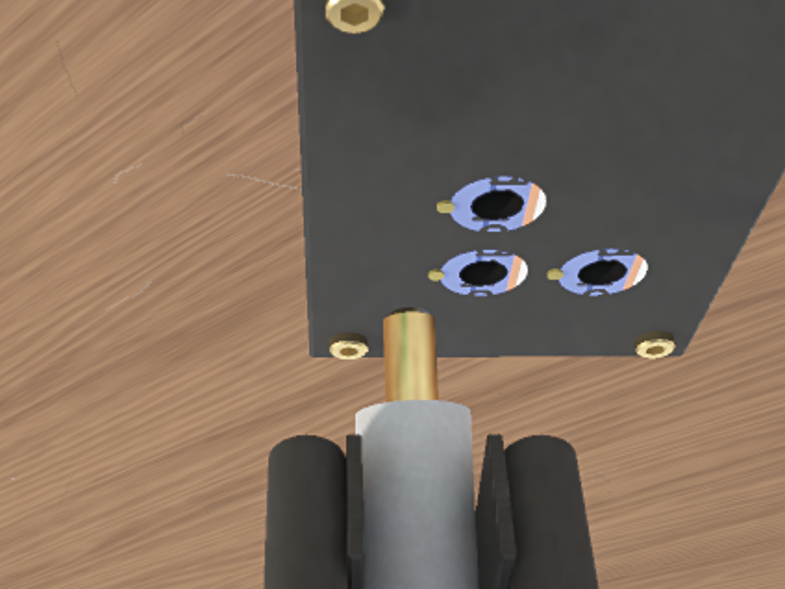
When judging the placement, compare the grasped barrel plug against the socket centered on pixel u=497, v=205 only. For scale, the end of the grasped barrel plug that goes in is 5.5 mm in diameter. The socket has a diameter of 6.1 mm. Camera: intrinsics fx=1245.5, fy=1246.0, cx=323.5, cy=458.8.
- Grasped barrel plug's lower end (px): (408, 313)
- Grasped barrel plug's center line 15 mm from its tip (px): (414, 452)
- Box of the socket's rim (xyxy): [470, 189, 524, 220]
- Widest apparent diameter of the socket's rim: 54 px
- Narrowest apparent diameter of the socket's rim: 30 px
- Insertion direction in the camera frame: [0.00, -0.92, 0.39]
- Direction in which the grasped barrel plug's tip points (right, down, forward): [-0.02, -0.98, 0.21]
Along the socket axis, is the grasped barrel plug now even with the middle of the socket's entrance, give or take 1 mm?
No
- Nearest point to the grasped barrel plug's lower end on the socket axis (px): (505, 331)
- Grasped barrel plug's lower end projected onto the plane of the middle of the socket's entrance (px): (404, 184)
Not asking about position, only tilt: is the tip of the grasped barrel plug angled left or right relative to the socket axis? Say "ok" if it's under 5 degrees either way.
ok
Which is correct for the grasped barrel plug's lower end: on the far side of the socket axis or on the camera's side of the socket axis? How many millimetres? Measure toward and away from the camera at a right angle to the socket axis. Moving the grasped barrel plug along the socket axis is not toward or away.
5.3 mm to the camera's side
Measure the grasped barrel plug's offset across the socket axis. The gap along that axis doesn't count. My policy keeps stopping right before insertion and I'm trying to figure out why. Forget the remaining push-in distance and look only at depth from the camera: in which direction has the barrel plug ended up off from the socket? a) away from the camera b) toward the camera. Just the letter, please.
b
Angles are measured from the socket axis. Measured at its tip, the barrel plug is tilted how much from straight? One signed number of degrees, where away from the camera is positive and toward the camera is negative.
-10.7°
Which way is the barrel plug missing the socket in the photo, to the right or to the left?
It's missing it to the left.
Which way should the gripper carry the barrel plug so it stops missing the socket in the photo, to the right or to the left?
It should carry it to the right.
